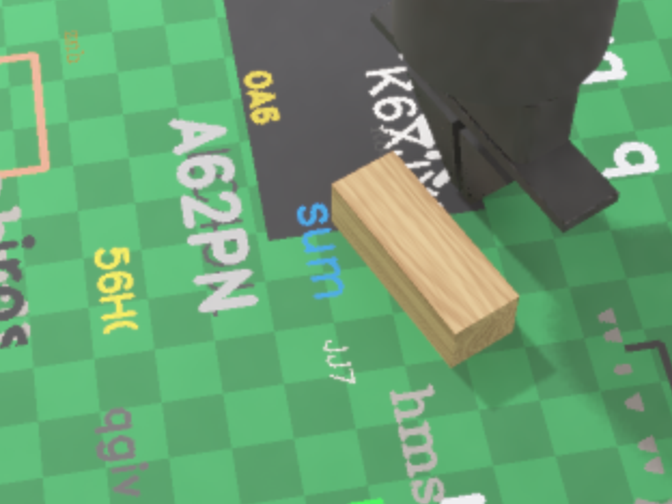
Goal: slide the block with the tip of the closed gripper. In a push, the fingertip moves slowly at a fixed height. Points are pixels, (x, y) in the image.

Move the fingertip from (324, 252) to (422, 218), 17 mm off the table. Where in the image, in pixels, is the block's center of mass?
(421, 257)

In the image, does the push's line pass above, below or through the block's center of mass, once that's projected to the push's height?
Above it

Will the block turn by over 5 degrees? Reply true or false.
true
